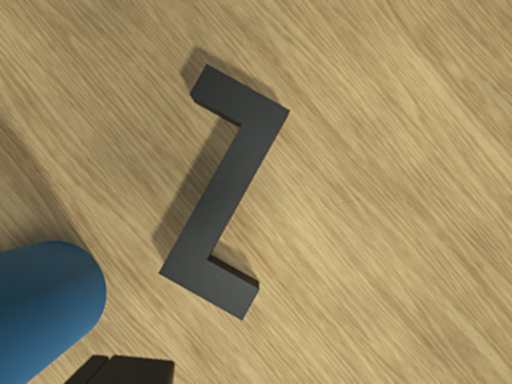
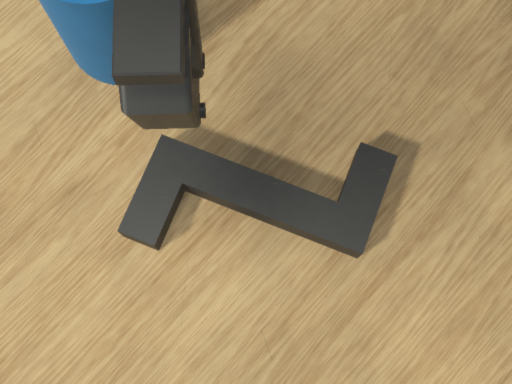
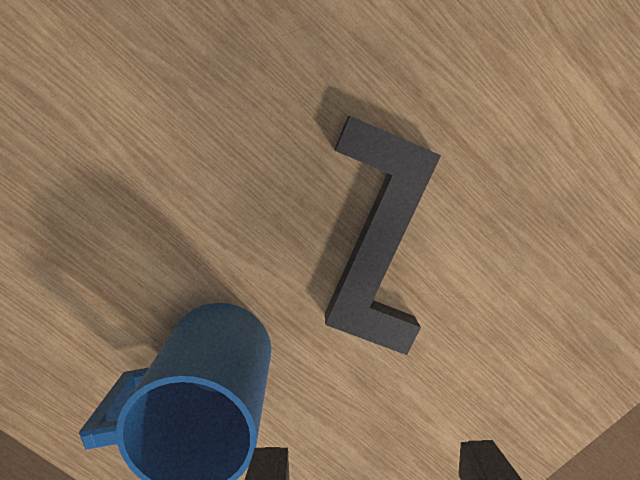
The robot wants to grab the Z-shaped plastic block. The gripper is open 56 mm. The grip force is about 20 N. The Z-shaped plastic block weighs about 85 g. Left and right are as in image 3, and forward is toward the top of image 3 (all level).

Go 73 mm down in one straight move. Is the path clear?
Yes
